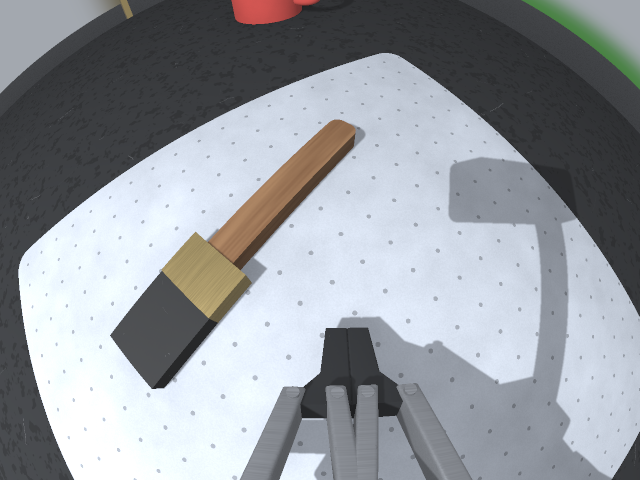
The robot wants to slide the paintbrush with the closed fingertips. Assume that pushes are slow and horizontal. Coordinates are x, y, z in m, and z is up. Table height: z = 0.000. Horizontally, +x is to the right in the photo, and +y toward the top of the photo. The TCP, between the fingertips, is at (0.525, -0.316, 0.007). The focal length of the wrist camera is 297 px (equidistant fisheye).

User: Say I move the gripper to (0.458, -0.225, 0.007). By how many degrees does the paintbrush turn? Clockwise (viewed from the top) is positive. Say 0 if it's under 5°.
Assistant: -35
